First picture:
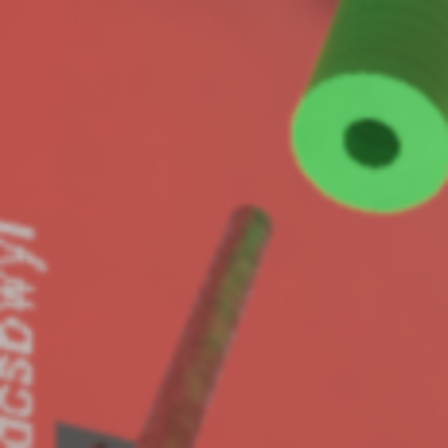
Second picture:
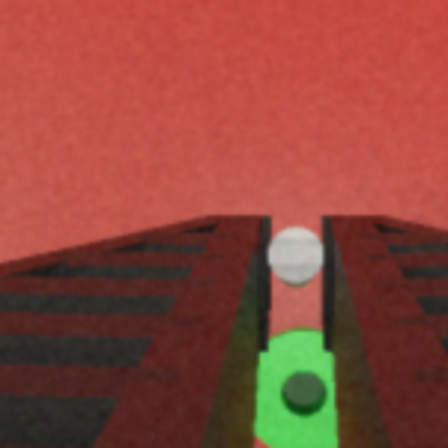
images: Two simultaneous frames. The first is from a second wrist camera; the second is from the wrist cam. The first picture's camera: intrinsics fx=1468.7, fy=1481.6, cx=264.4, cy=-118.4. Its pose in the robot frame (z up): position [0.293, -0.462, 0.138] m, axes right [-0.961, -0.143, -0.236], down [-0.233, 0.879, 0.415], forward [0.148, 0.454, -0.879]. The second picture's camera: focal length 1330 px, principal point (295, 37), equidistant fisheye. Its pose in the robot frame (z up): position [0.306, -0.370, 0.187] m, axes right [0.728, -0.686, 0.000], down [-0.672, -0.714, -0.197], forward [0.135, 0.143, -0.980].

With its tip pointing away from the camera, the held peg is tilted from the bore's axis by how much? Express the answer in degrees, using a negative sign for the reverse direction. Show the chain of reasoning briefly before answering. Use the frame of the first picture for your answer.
If it were straight, the held peg would be seen about 40° from end-on
It's seen about 40° from end-on
Its rear end leans 40 - 40 = 0°
Final answer: 0
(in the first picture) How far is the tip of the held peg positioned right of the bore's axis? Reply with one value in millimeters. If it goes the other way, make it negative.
-8.3
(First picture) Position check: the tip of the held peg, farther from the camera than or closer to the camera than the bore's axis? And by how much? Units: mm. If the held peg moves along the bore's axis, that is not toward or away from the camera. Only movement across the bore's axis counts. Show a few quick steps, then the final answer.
Tip at (251, 224), bore at (371, 144)
Gap along the axis ≈ 1.5 mm
Pushed straight in, it lands at (255, 214)
Its miss has a component of 106.4 px farther from the camera
Scale that way ≈ 8.32 px/mm
Offset = 106.4 / 8.32 = 12.8 mm
Final answer: 12.8 mm farther
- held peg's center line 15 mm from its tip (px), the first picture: (210, 328)
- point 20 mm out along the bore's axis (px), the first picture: (329, 283)
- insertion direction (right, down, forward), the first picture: [0.24, -0.42, 0.88]
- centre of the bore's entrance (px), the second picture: (304, 393)
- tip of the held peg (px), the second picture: (295, 269)
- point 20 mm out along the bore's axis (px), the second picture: (305, 407)
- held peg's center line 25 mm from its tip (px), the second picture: (295, 263)
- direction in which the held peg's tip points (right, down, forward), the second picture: [0.00, 0.20, 0.98]
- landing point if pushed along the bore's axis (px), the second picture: (295, 269)
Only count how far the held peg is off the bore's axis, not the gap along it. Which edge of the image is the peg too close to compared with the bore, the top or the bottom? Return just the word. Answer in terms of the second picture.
top
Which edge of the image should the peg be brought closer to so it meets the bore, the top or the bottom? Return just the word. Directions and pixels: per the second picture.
bottom
